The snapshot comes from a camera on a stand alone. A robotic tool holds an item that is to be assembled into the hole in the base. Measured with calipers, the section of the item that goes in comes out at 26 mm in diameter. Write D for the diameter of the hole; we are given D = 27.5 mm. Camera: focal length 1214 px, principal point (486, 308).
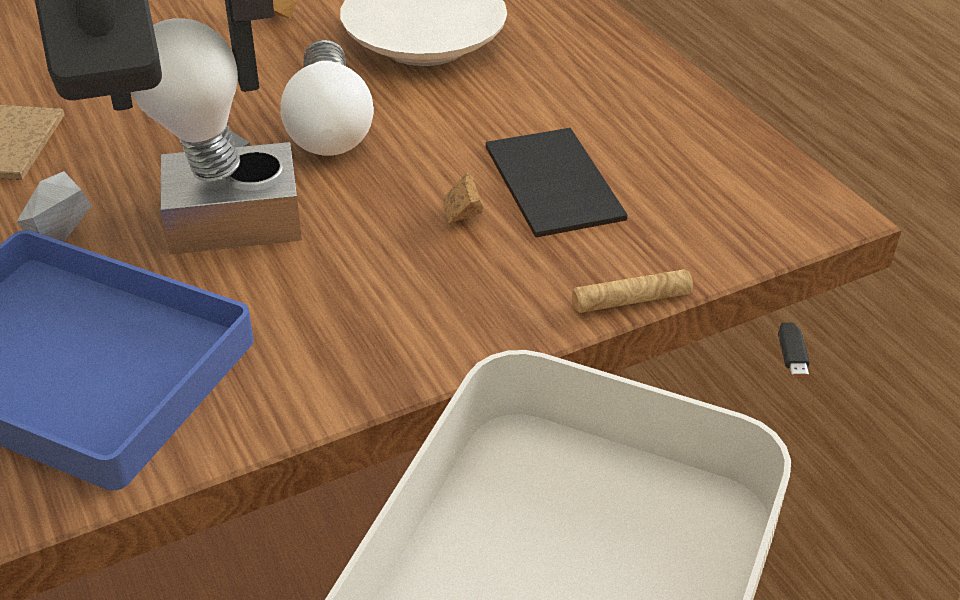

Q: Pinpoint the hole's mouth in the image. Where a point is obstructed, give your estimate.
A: (253, 167)
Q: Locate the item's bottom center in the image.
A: (216, 167)
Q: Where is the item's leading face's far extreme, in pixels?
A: (214, 154)
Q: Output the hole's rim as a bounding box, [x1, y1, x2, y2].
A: [227, 152, 279, 182]
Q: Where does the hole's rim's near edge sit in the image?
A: (256, 182)
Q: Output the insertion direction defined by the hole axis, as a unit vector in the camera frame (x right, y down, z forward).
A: [-0.01, 0.74, 0.67]
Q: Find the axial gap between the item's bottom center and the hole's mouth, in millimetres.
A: 3.3 mm
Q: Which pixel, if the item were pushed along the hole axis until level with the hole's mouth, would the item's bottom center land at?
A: (217, 172)
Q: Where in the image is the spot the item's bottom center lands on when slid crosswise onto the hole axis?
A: (252, 161)
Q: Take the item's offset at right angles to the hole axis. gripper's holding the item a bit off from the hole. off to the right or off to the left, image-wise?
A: to the left
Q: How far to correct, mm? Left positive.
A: -18.7 mm
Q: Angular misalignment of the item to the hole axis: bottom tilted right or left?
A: right
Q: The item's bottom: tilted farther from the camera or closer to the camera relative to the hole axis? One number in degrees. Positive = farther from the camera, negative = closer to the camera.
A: 0.4
